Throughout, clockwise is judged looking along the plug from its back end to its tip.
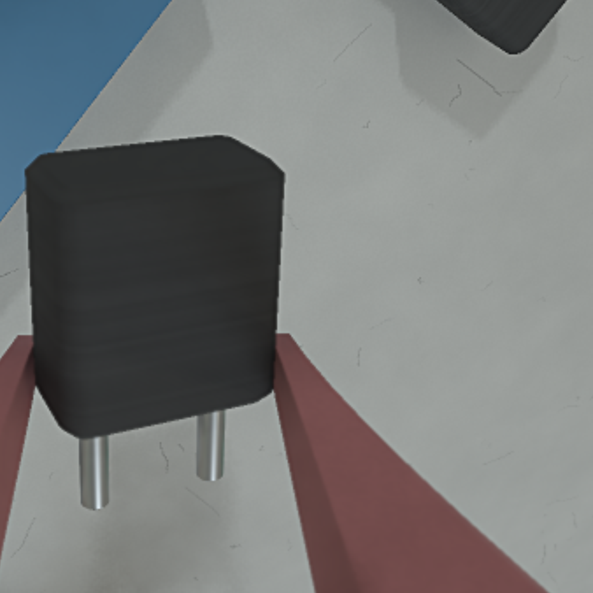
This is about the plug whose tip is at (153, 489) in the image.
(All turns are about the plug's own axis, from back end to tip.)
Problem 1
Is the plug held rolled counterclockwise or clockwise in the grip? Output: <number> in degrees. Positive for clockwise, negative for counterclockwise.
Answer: -22.0
